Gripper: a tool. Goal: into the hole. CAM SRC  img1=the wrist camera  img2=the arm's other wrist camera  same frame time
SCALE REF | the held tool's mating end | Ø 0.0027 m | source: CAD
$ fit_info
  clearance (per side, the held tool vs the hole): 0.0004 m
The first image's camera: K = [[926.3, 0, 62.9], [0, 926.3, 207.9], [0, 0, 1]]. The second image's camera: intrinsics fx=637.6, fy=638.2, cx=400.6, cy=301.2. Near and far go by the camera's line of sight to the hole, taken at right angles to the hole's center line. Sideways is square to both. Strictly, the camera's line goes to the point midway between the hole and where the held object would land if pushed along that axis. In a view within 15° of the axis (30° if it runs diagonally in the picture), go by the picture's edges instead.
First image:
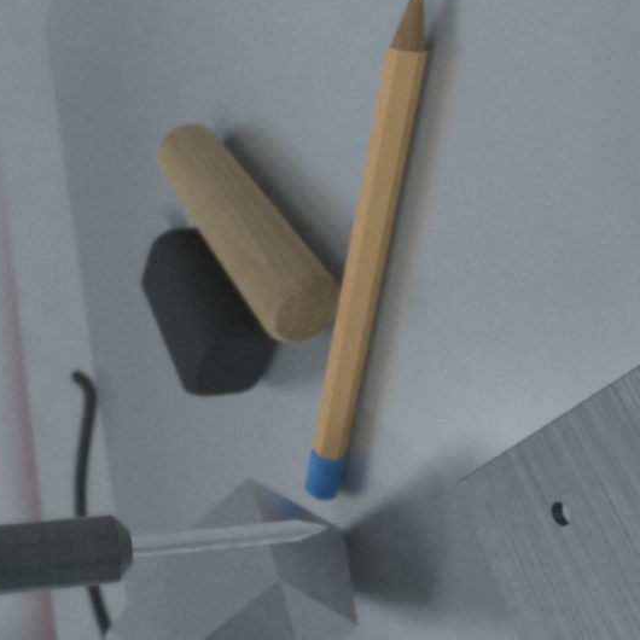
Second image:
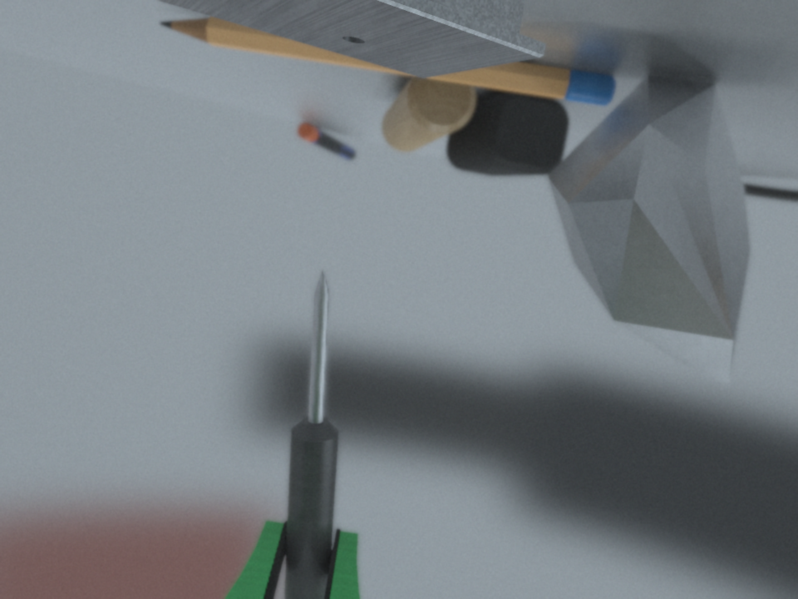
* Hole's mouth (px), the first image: [560, 513]
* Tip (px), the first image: [325, 527]
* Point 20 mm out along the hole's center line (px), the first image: [441, 531]
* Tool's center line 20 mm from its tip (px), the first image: [183, 541]
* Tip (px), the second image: [323, 269]
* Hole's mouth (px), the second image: [353, 40]
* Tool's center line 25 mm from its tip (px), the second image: [316, 407]
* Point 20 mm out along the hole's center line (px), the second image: [335, 171]
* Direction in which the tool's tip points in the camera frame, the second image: [0.08, -0.96, -0.26]
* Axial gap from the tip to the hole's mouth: 36.1 mm
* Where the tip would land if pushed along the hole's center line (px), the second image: [354, 45]
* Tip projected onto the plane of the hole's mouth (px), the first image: [543, 497]

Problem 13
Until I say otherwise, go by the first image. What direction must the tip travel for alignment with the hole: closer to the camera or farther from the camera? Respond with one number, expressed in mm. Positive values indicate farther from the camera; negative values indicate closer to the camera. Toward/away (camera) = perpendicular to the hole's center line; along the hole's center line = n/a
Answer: -2.3

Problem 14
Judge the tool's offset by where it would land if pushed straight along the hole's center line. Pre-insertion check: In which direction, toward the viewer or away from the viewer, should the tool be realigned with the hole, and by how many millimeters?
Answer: Toward the viewer, 2.3 mm

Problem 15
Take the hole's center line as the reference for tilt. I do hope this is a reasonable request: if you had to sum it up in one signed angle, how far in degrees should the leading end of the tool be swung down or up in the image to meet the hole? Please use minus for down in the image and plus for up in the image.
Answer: +2°

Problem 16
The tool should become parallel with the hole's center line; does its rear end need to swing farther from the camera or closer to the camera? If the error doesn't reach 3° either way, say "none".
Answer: Closer

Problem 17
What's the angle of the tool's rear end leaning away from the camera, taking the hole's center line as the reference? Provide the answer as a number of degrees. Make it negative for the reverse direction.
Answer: 8

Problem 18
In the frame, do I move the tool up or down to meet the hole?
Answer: down

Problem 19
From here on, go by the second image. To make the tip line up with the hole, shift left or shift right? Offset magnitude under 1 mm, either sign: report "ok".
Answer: ok
